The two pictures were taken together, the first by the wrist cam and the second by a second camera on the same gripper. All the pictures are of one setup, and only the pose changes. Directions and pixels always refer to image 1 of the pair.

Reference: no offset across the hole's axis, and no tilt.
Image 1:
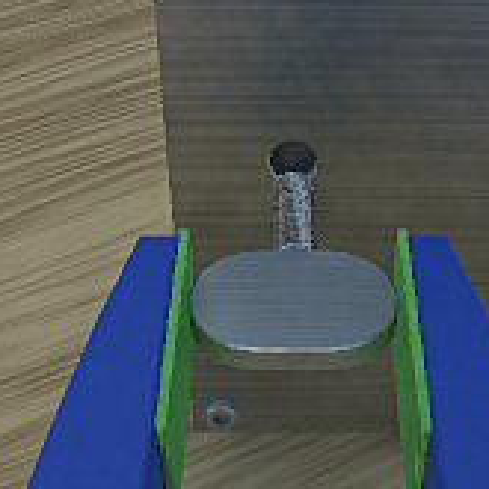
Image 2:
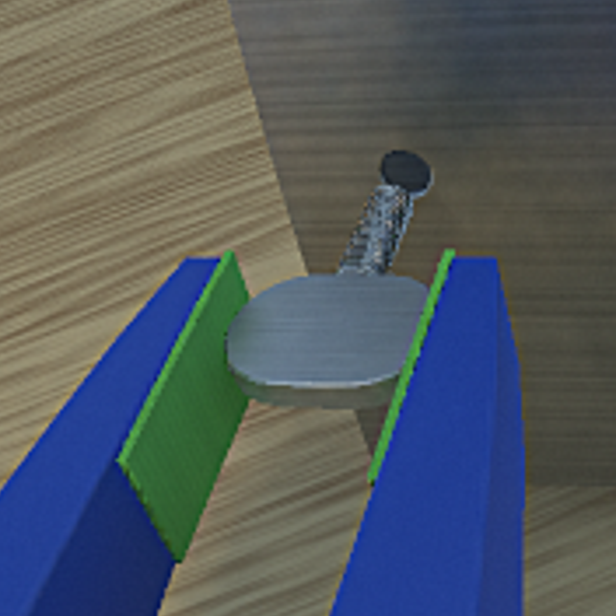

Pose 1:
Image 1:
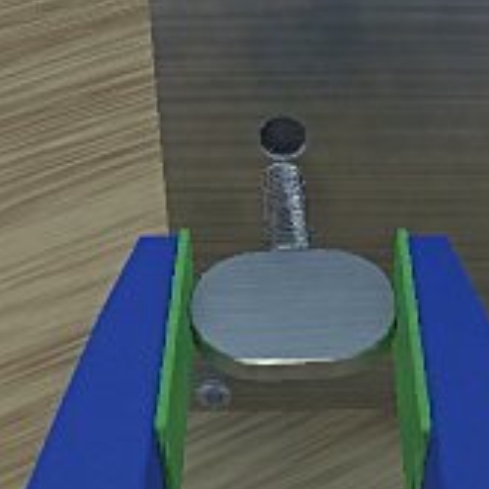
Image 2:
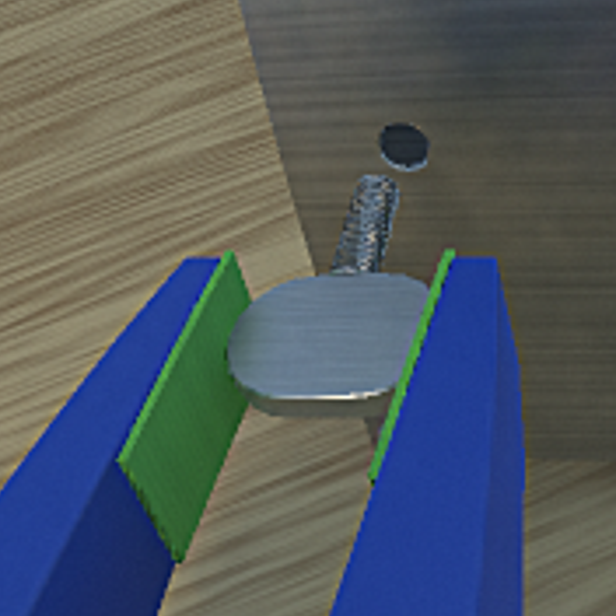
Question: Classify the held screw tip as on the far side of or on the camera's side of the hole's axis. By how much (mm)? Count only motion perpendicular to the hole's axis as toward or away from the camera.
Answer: camera's side, 1.3 mm
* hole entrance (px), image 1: [282, 138]
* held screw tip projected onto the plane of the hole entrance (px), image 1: [282, 131]
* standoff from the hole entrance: 11.9 mm

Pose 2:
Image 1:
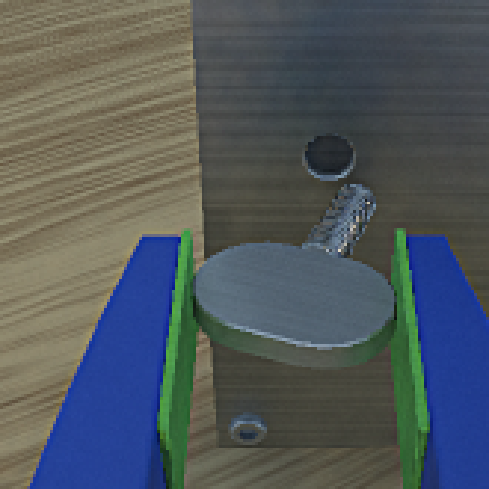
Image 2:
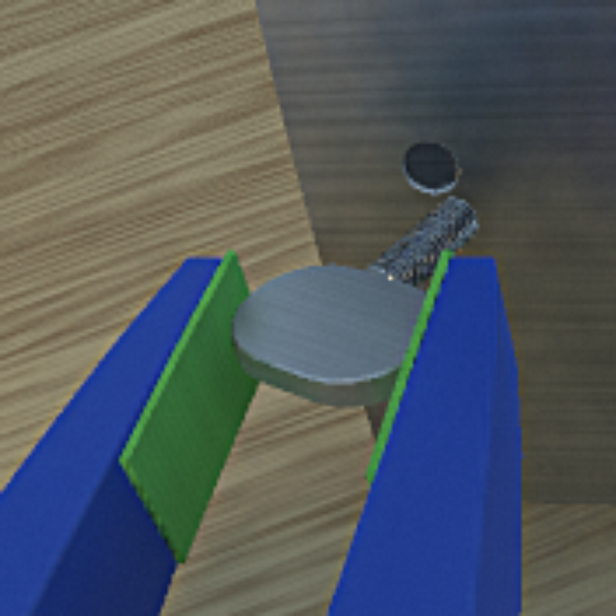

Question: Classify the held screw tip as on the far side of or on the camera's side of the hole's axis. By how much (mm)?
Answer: far side, 5.4 mm
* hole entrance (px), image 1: [329, 157]
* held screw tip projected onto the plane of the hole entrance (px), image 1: [356, 187]
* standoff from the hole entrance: 3.5 mm

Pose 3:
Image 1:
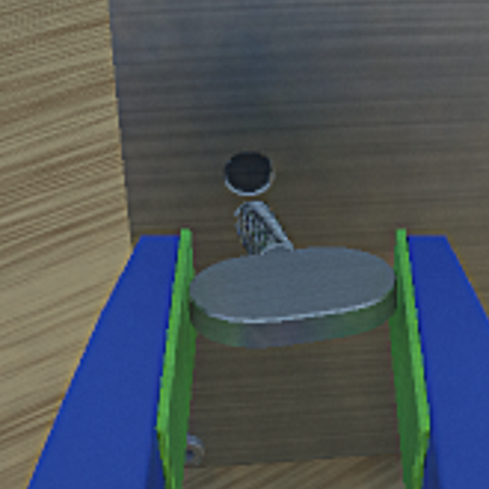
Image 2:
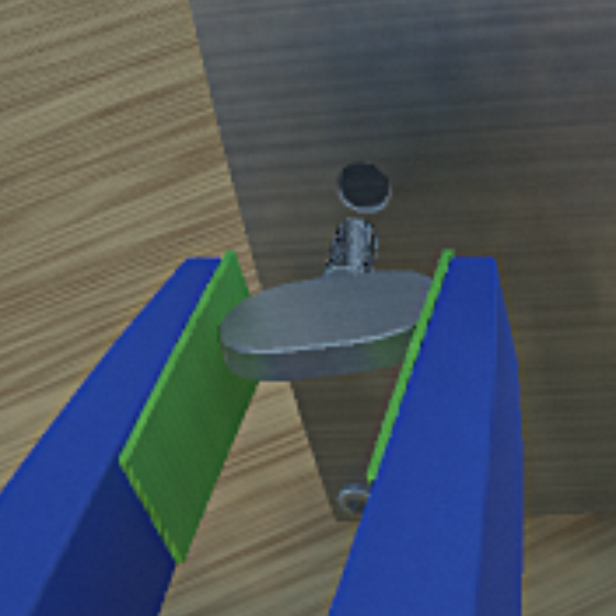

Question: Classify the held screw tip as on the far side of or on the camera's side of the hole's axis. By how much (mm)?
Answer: far side, 3.3 mm
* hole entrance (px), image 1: [248, 173]
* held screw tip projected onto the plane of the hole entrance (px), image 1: [250, 192]
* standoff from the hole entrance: 7.4 mm

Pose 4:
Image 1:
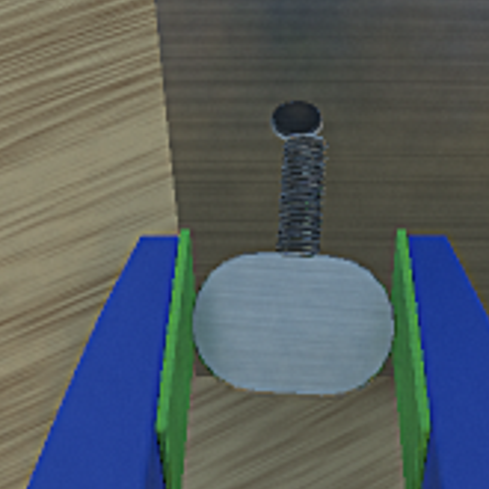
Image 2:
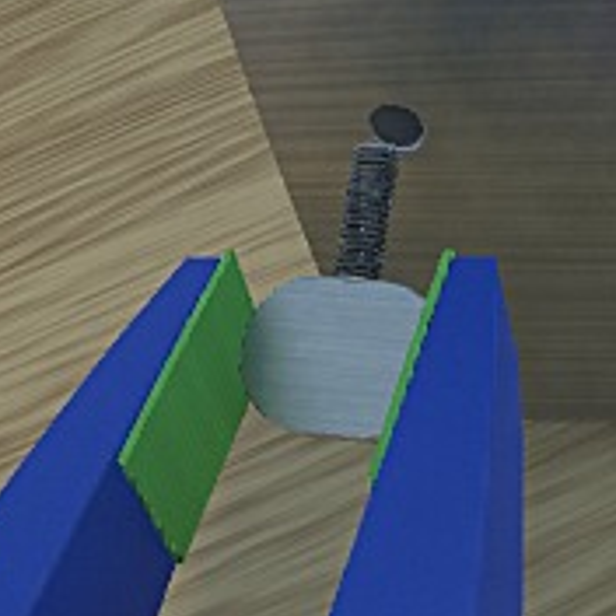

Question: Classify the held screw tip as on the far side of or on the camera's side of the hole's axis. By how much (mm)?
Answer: camera's side, 4.1 mm
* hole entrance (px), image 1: [296, 121]
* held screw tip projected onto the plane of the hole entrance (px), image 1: [305, 98]
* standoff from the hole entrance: 9.1 mm

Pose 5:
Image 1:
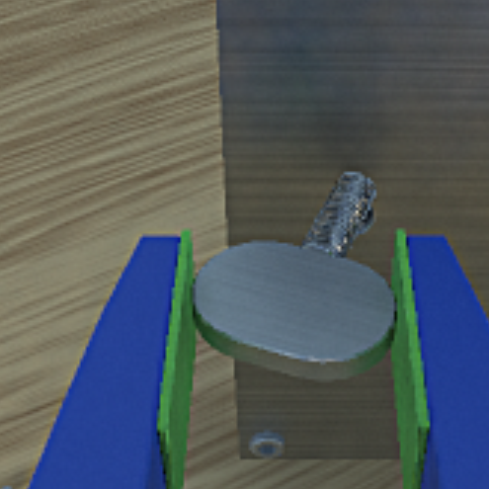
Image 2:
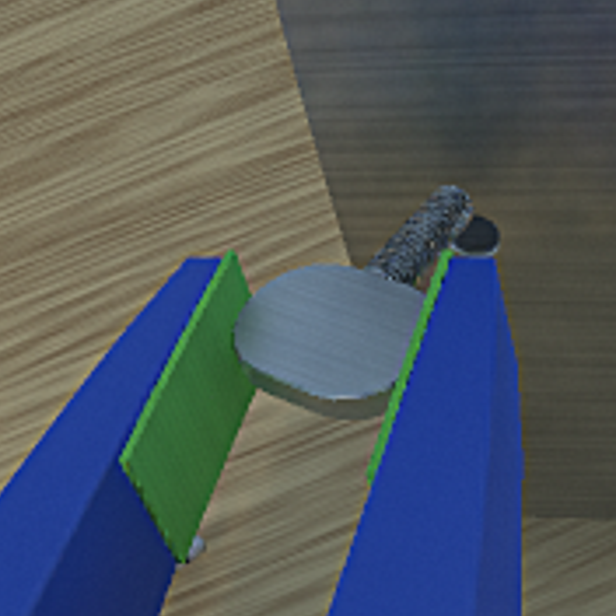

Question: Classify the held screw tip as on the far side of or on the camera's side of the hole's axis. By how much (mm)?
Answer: camera's side, 9.1 mm
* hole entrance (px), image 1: [349, 217]
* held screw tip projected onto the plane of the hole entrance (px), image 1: [355, 168]
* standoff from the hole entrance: 4.5 mm
